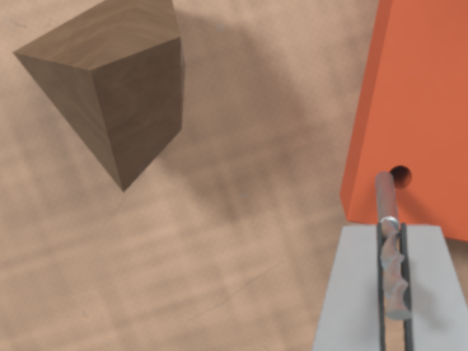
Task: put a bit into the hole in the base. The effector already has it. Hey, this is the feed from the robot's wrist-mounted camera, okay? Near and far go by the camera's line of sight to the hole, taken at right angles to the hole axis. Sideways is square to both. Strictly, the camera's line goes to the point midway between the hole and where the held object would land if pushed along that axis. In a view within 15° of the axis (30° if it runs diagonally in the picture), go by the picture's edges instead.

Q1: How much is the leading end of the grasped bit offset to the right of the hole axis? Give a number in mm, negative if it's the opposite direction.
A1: -3

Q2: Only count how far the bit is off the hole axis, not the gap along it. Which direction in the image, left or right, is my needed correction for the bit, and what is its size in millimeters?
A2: Right, 3 mm

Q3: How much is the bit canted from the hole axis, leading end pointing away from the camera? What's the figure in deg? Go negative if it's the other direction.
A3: -3

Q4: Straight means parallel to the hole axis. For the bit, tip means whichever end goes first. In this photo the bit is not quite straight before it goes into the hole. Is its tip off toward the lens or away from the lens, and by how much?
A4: Toward the lens, 3°

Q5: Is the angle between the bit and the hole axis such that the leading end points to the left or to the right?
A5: right

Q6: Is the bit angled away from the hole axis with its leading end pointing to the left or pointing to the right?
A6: right

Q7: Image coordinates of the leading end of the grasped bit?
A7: (383, 179)

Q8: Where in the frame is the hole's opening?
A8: (400, 177)

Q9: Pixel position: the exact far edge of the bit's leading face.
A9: (388, 186)

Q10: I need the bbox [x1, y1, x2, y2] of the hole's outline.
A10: [387, 165, 412, 189]

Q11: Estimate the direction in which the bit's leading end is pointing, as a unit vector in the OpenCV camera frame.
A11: [0.00, -0.34, 0.94]

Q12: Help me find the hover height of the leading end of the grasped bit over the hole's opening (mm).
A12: 0 mm

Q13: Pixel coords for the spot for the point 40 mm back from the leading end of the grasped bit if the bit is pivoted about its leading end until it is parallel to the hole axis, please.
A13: (422, 248)

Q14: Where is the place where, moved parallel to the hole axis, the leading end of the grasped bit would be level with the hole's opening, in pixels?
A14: (383, 178)

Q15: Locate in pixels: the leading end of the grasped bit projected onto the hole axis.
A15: (400, 177)
